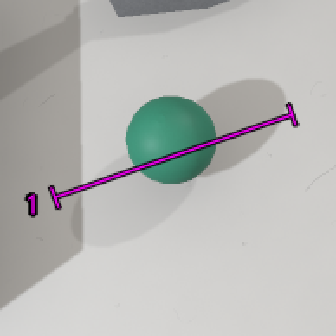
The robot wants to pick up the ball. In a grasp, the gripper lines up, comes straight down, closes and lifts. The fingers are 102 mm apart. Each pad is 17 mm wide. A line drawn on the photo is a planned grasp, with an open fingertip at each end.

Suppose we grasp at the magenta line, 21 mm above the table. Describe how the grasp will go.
It's held firmly, and lifts cleanly.
